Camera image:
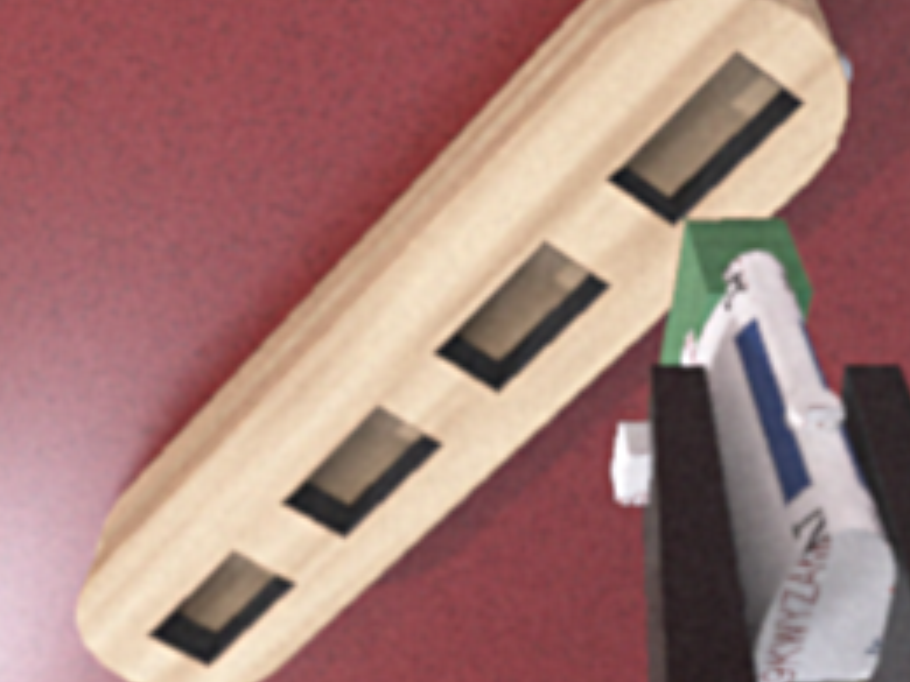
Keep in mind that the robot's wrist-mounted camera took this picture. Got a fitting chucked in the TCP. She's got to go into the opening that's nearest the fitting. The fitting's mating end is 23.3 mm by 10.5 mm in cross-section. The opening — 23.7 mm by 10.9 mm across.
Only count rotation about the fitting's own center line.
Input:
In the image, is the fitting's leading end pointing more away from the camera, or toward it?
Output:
away

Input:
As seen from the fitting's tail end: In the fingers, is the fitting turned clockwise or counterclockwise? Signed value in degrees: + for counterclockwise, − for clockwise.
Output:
-4

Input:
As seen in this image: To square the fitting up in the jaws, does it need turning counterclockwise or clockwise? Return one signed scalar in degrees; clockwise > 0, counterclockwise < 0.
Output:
-4

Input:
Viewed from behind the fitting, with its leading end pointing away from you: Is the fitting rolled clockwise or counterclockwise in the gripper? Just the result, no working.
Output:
clockwise

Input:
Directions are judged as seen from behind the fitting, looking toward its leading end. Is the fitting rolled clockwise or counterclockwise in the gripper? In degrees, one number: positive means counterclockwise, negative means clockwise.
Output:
-4
